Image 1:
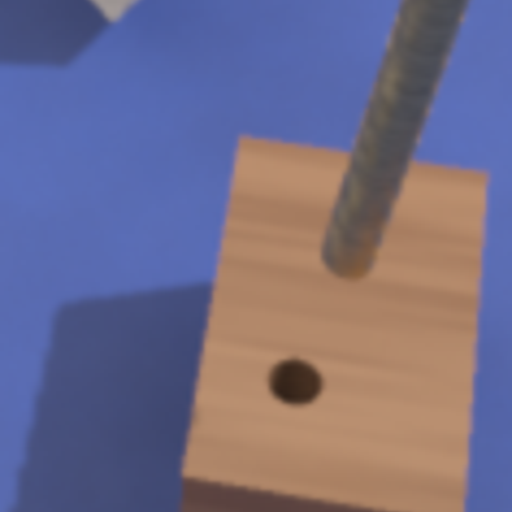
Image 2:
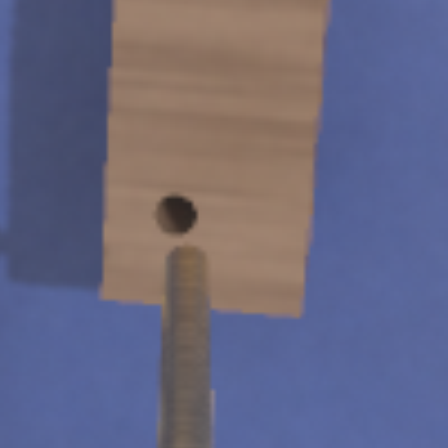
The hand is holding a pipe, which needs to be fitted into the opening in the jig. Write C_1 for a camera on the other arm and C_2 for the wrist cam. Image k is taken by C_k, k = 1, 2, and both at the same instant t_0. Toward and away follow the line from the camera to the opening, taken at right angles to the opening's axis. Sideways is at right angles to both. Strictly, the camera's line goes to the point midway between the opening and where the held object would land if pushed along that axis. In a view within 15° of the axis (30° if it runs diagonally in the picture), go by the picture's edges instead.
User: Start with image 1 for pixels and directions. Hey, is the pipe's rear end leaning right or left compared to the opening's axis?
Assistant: right

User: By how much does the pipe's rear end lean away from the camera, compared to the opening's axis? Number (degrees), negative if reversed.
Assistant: -8

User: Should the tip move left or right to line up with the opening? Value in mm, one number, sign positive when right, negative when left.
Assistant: -4.7

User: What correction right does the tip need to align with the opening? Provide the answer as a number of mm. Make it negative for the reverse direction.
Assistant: -4.7
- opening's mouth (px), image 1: [295, 382]
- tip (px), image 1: [347, 254]
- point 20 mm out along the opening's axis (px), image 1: [304, 277]
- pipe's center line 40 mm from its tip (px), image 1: [415, 58]
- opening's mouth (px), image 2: [175, 215]
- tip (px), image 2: [186, 265]
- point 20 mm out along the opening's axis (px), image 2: [158, 255]
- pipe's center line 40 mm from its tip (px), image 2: [185, 417]
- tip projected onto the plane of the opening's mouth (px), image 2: [205, 214]
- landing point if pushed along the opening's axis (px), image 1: [334, 384]
